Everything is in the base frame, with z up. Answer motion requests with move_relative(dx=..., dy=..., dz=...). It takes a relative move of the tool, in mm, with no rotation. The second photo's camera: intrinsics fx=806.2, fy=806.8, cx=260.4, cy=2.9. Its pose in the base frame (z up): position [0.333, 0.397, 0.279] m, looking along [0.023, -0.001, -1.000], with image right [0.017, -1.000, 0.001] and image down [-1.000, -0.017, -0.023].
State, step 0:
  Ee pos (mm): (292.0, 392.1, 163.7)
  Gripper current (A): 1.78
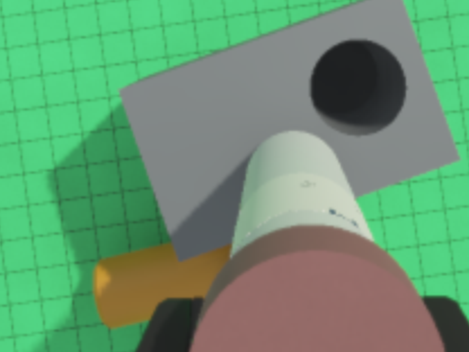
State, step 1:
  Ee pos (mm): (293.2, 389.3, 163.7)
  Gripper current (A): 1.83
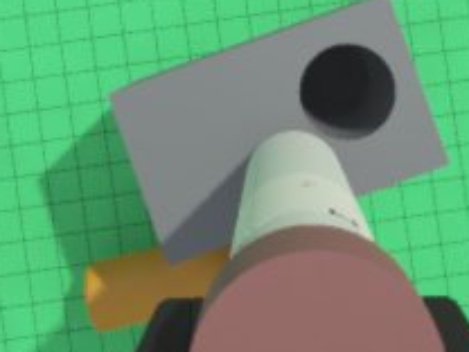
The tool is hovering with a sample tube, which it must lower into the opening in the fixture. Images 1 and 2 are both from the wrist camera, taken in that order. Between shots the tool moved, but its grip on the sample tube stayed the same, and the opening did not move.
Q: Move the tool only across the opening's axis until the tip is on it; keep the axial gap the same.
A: move_relative(dx=23.4, dy=-14.4, dz=0.0)
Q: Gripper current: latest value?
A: 1.83 A
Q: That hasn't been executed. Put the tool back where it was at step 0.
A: move_relative(dx=-1.2, dy=2.8, dz=0.0)
